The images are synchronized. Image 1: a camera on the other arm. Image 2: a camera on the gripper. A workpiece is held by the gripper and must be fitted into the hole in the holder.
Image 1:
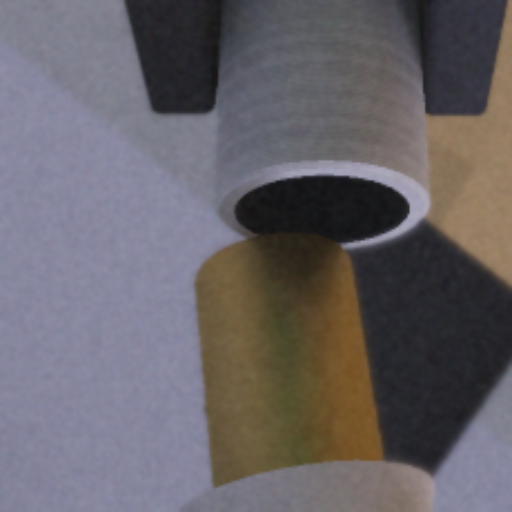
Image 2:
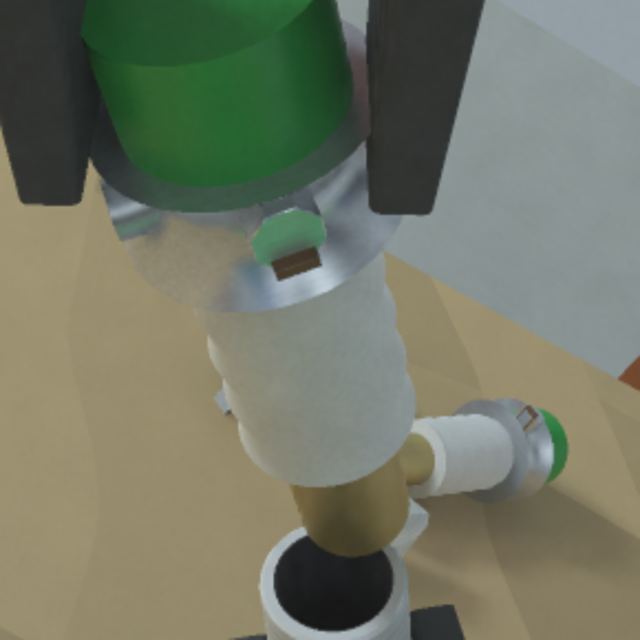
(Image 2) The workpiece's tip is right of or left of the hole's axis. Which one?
right
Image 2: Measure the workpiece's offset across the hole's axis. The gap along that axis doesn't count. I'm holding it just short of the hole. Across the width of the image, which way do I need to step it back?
To the left.
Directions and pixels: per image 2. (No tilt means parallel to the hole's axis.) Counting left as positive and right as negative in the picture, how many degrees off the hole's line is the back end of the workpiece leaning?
7°
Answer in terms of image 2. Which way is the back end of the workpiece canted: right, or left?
It's canted left.
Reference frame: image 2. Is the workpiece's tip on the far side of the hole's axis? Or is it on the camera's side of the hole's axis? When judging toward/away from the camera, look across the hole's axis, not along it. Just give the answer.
far side
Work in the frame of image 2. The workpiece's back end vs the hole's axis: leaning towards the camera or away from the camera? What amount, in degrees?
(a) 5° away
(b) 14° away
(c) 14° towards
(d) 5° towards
d
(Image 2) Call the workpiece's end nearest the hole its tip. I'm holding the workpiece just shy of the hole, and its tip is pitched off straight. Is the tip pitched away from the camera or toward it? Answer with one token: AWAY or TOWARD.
AWAY
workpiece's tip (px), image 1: [272, 267]
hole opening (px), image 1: [322, 211]
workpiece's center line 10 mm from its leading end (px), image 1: [288, 393]
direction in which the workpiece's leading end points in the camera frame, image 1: [-0.16, -0.79, 0.59]
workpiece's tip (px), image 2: [356, 509]
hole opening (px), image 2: [333, 578]
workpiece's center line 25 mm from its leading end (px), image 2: [313, 367]
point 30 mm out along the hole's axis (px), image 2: [313, 379]
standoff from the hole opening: 1 mm
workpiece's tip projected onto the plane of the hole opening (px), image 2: [356, 518]
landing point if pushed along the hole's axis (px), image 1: [272, 249]
